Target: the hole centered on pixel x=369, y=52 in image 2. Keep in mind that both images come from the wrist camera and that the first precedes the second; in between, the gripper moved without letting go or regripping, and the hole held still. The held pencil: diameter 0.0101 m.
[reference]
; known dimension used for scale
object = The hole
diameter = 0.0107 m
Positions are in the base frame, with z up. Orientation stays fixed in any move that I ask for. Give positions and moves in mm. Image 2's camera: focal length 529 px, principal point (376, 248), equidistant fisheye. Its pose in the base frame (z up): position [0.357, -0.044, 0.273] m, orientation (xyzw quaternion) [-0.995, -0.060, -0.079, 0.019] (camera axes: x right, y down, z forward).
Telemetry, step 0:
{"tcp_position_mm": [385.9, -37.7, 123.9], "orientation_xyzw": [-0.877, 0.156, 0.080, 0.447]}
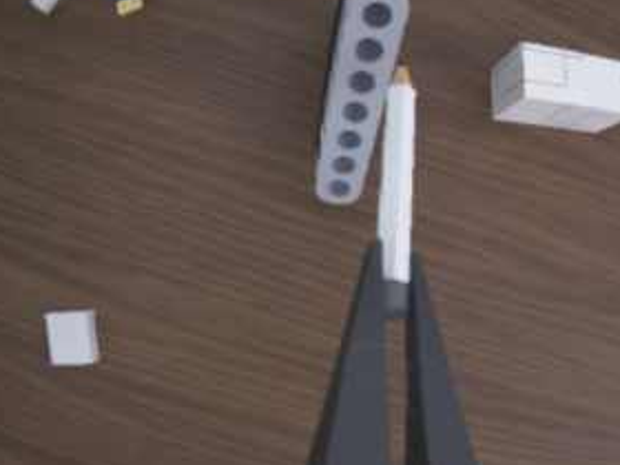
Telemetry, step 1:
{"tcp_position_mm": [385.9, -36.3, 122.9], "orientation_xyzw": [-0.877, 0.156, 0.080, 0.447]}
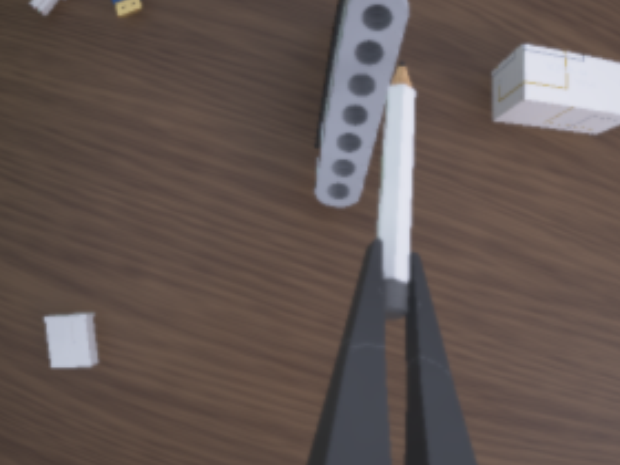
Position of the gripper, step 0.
[385.9, -37.7, 123.9]

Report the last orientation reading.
[-0.877, 0.156, 0.080, 0.447]

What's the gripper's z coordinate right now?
122.9 mm
